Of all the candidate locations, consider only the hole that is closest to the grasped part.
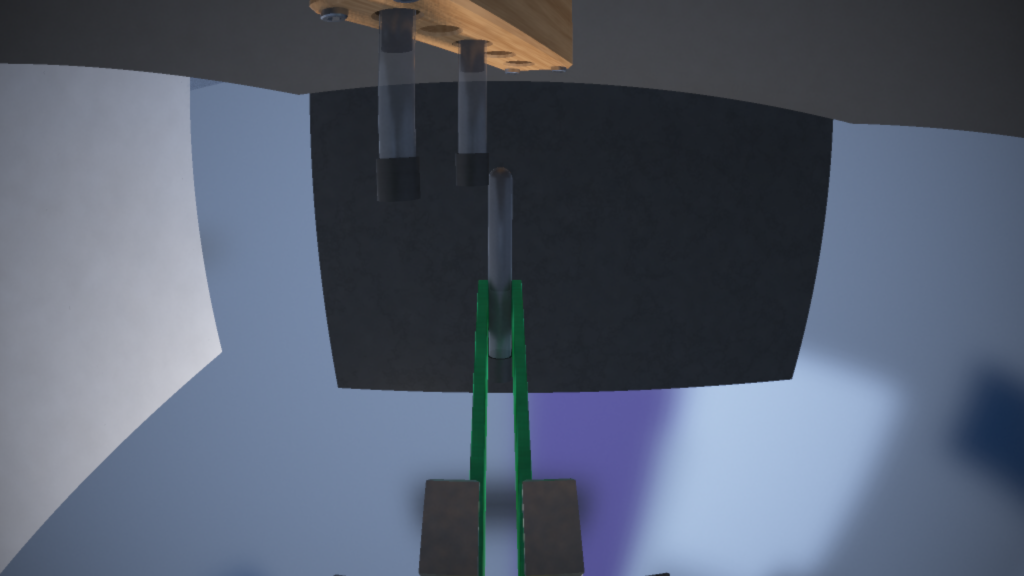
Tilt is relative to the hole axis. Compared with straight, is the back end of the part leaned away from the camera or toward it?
Toward the camera

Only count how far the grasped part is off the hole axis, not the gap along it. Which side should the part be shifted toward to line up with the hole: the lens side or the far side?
the lens side

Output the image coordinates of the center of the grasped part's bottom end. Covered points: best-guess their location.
[500, 167]

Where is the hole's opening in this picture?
[498, 54]

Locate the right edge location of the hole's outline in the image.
[513, 54]

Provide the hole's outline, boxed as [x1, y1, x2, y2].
[482, 51, 513, 57]

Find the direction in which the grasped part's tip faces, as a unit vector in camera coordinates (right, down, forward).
[0.01, -0.97, -0.25]

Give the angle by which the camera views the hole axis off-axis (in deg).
78

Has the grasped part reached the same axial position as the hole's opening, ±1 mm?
No

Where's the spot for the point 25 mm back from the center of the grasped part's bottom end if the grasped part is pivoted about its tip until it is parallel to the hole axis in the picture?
[500, 231]

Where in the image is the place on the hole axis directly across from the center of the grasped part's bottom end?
[497, 167]

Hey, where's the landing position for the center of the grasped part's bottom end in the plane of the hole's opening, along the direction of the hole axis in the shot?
[500, 56]

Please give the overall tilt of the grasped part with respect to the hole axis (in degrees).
4
